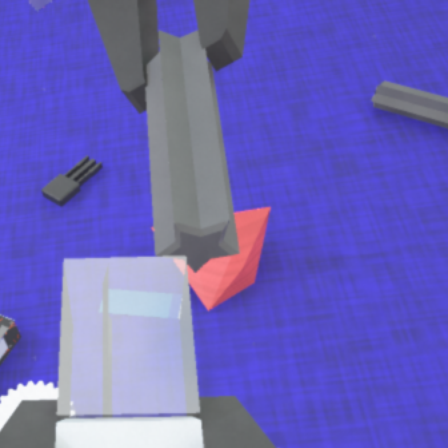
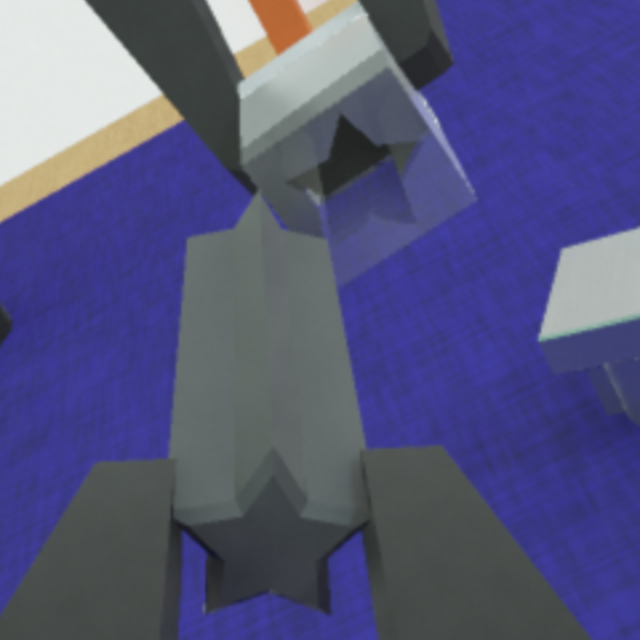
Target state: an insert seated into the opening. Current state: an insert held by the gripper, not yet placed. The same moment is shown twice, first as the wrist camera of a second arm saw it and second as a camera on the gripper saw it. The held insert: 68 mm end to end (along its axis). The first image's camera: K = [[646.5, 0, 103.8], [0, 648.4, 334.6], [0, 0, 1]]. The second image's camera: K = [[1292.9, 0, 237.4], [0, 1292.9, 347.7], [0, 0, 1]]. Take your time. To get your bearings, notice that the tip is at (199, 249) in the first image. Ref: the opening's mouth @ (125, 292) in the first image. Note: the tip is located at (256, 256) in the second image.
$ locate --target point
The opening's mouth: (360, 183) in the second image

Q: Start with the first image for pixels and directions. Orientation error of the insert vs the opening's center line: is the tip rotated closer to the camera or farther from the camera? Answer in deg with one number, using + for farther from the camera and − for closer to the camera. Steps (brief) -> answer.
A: Tip at (199, 249)
50 mm back along its center line: (183, 96)
If it were straight, that would be at (183, 98)
The difference has a component of 1.6 px closer to the camera
At about 3.35 px/mm, that's 1.6 / 3.35 = 0.5 mm
Its rear end leans asin(0.5 / 50) = 1° that way, so its tip points farther from the camera
Final answer: +1
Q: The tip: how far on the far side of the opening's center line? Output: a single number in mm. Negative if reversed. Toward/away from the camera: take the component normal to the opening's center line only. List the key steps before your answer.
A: The first image: tip at (199, 249), opening at (125, 292)
The second image: tip at (256, 256), opening at (360, 183)
Let g be the gap along the axis, d the offset away from the first image's camera, and s the offset to the right in the first image
s ≈ 15.9 mm
In the first image it looks 8.7 mm out along the axis: 0.8 g - 0.6 d + 0.04 s = 8.7
In the second image it looks 5.4 mm out along the axis: 0.34 g + 0.91 d + 0.22 s = 5.4
Solving: g = 9.1 mm, d = -1.3 mm
Final answer: -1.3
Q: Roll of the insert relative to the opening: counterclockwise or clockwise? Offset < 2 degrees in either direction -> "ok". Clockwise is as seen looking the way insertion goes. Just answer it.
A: clockwise
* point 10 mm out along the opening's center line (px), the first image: (124, 255)
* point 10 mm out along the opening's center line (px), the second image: (367, 208)
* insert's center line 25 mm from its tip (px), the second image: (260, 336)
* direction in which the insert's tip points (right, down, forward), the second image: [0.00, -0.43, 0.90]
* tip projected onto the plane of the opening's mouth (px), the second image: (255, 232)
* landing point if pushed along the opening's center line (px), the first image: (202, 283)
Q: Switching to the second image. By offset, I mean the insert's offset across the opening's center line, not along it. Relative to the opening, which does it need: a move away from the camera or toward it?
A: toward
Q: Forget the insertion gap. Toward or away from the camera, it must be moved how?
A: Toward the camera
